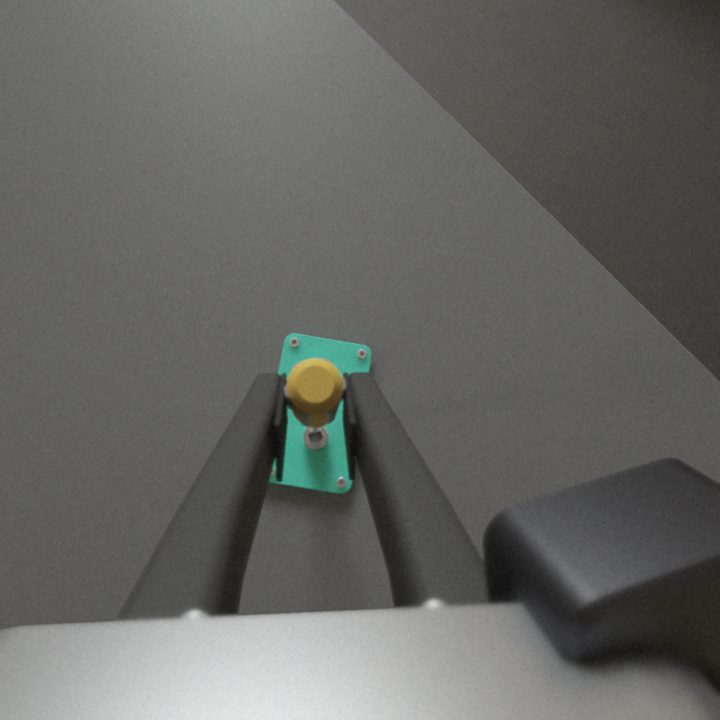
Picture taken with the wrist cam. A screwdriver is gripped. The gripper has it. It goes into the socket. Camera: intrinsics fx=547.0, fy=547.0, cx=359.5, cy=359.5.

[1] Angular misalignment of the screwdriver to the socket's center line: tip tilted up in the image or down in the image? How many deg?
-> 0 deg
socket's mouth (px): [315, 436]

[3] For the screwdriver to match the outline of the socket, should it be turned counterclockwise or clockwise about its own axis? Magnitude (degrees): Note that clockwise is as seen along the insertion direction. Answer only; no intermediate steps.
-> 10 deg clockwise

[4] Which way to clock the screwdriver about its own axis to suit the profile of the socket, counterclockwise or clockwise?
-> clockwise
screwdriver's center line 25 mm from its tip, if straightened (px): [314, 421]
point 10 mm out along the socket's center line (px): [315, 434]
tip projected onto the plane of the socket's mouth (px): [314, 429]

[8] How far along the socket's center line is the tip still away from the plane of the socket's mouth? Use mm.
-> Can't tell exactly from nearly end-on: roughly 0 to 19 mm. A look from the side would settle it.
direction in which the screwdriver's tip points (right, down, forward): [-0.08, 0.25, 0.97]
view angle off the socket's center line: 6 deg

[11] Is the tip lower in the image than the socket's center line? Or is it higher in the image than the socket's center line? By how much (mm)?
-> 3.7 mm higher

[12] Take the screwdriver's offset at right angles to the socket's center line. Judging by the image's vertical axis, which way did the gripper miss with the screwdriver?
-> Up
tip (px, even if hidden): [314, 428]
